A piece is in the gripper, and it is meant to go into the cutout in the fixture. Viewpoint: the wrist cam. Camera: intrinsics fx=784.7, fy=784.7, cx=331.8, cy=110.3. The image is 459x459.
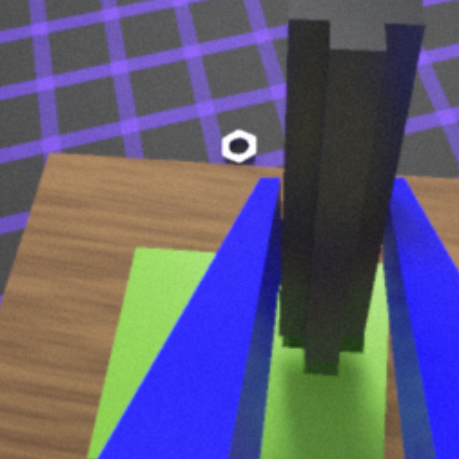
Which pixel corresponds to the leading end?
(321, 321)

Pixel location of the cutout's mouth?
(323, 333)

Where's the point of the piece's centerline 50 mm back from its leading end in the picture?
(337, 171)

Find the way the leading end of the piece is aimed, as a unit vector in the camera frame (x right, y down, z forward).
[-0.06, 0.69, 0.73]

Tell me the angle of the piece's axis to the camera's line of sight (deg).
28 degrees

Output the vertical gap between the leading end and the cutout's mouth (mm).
11 mm

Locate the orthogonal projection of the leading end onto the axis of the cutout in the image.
(323, 315)

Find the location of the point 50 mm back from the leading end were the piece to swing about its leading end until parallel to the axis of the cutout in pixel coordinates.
(317, 213)

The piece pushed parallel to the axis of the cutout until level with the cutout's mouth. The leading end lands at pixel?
(321, 339)

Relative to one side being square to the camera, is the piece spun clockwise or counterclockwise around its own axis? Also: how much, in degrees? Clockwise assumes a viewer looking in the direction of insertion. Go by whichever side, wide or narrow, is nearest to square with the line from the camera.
Counterclockwise, 6 degrees

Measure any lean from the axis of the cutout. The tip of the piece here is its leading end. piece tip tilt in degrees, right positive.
-4

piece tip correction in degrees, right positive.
4

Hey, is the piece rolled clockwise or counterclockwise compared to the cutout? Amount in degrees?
Counterclockwise, 4 degrees

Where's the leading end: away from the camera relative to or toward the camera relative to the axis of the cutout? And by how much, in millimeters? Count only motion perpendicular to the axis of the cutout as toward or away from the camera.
Toward, 1 mm

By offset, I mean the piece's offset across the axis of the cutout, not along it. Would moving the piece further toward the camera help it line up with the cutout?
No

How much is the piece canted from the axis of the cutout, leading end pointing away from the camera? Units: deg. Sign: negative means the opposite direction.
-9
